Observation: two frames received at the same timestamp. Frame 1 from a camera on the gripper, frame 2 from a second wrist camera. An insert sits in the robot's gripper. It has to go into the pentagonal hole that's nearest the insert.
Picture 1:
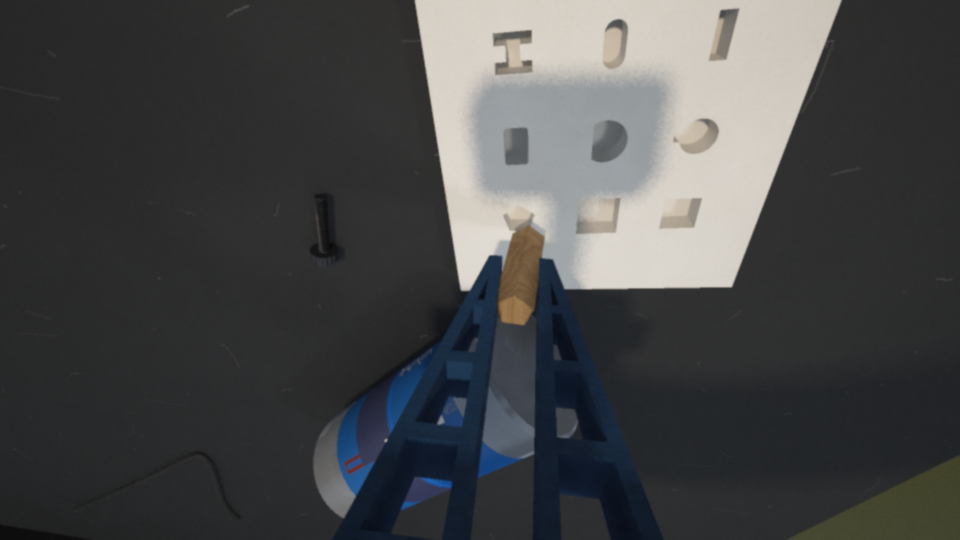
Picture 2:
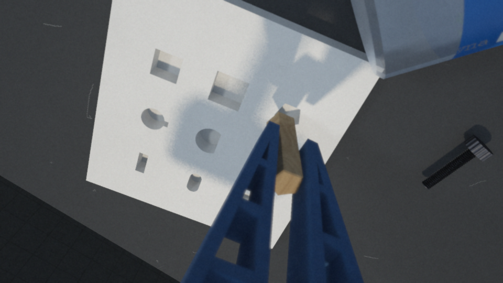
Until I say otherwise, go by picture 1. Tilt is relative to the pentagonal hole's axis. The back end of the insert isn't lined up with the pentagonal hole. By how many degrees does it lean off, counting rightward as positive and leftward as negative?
-7°

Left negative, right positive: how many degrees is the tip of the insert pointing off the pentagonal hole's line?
7°

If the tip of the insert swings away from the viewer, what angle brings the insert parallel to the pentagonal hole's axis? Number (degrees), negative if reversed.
-1

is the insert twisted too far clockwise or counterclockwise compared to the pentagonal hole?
clockwise

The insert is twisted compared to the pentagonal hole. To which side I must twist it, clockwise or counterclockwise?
Counterclockwise
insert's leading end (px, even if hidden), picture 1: [528, 238]
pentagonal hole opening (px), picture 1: [518, 219]
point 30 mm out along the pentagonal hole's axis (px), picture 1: [518, 268]
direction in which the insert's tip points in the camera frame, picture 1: [0.21, -0.61, 0.76]
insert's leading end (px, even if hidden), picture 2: [280, 123]
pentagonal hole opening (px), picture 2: [288, 115]
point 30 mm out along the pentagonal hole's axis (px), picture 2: [284, 152]
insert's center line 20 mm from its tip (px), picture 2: [283, 151]
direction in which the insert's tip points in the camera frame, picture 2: [0.02, -0.58, 0.82]
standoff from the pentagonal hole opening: 11.4 mm
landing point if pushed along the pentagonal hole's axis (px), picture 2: [282, 111]
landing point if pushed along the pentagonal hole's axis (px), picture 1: [528, 221]

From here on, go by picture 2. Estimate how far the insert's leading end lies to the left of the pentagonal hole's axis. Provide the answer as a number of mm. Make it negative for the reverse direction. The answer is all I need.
2.9

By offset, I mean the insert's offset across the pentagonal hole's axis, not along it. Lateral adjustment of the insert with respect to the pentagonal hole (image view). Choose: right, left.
Right

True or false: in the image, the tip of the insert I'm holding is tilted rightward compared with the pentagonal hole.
False

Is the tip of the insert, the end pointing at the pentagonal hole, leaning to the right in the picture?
No
